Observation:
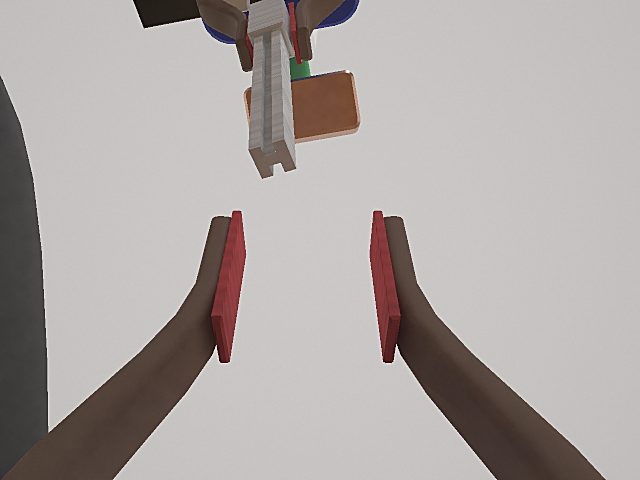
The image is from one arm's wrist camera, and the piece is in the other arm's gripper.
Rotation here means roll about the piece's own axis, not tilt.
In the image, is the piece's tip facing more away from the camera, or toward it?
Toward
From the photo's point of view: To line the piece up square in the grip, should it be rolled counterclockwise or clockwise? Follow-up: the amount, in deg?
Clockwise, 8 degrees
